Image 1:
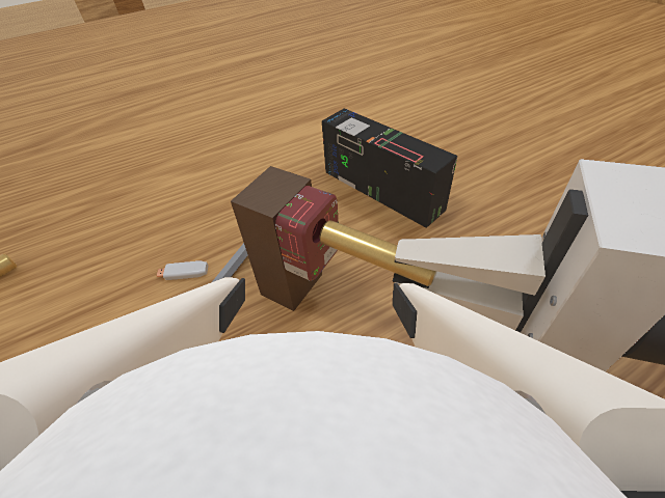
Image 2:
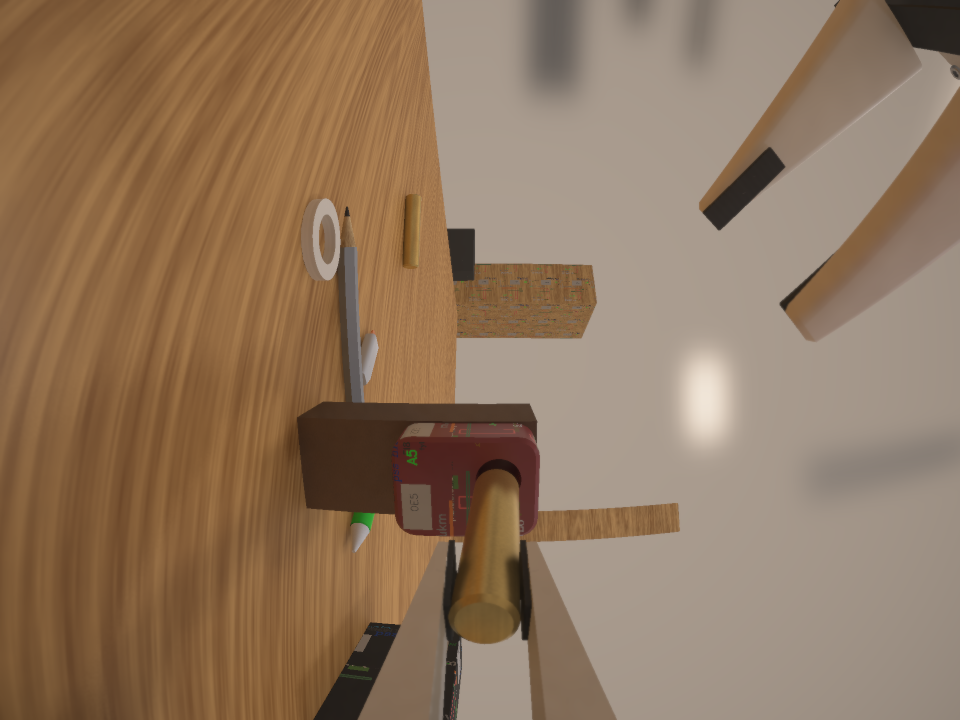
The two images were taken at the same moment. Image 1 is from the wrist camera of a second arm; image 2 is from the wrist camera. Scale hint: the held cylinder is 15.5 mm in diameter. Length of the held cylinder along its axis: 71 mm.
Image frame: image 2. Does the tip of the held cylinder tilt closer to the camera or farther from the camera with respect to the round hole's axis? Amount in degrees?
closer, 2.3 deg

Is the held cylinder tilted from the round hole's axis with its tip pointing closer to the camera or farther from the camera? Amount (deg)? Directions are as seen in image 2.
closer, 2.3 deg

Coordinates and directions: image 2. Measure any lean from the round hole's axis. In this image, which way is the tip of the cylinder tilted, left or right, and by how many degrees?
Right, 3.4 degrees

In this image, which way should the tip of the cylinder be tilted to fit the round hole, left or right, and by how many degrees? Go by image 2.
Left, 3.4 degrees

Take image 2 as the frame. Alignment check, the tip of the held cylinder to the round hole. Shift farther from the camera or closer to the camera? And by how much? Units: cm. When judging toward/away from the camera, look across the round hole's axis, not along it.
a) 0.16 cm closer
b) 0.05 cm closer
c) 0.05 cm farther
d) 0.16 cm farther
a

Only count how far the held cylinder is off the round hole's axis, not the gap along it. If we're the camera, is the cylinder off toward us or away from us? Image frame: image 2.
away from us

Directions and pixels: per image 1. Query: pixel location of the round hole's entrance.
(319, 230)

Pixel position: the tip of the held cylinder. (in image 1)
(324, 231)

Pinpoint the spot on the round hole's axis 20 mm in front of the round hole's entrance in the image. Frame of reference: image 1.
(347, 241)

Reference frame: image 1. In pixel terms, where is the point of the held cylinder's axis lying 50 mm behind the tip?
(399, 260)

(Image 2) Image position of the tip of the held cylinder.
(496, 487)

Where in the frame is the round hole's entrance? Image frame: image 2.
(498, 480)

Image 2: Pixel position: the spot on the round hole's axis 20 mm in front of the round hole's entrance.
(499, 503)

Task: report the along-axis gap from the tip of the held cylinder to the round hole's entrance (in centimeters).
0.27 cm

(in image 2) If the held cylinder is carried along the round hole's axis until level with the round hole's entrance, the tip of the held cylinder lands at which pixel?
(496, 484)

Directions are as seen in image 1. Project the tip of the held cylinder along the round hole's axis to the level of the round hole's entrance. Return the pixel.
(320, 229)

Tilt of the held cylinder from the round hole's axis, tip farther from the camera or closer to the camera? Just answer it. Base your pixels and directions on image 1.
closer

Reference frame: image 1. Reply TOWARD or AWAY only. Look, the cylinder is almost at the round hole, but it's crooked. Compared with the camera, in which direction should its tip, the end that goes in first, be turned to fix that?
AWAY
